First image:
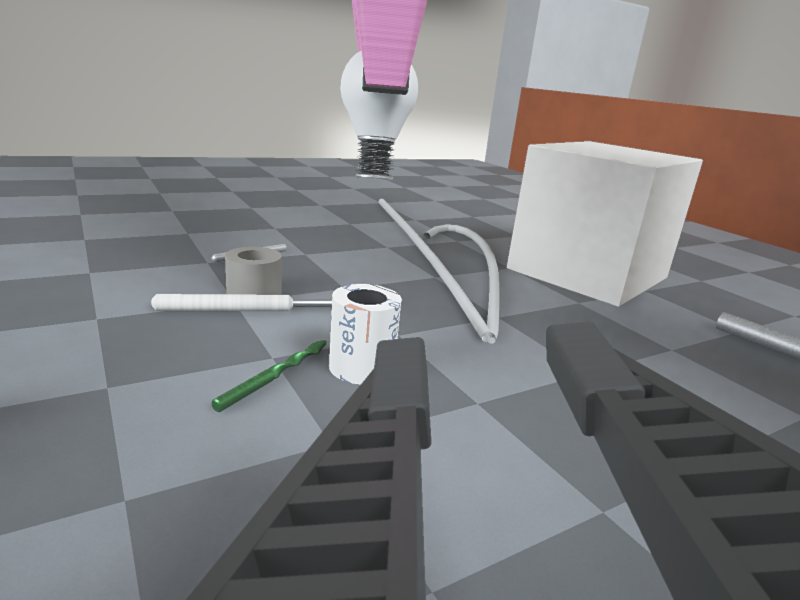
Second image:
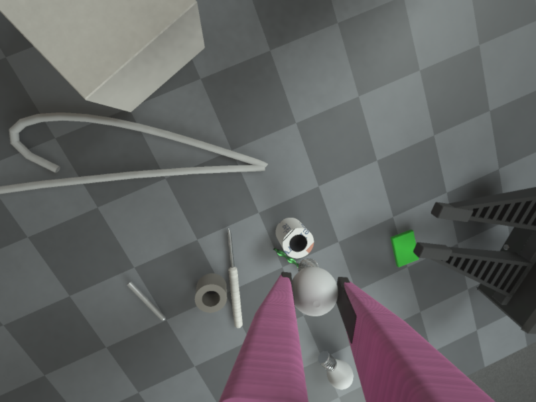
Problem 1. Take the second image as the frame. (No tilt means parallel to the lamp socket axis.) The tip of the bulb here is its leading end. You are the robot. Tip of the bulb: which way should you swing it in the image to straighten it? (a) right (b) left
b

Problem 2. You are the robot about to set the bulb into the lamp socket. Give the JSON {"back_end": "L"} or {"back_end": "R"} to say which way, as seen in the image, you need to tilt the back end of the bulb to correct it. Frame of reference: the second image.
{"back_end": "R"}

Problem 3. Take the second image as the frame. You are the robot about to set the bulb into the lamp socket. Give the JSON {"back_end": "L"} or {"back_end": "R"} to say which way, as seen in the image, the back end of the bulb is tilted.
{"back_end": "L"}

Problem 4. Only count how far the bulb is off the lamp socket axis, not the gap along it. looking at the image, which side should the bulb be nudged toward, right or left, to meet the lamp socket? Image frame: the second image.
right

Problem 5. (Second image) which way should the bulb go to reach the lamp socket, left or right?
right

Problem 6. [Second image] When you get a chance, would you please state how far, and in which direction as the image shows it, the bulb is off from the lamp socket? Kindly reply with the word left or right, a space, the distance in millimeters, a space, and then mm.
left 5.2 mm
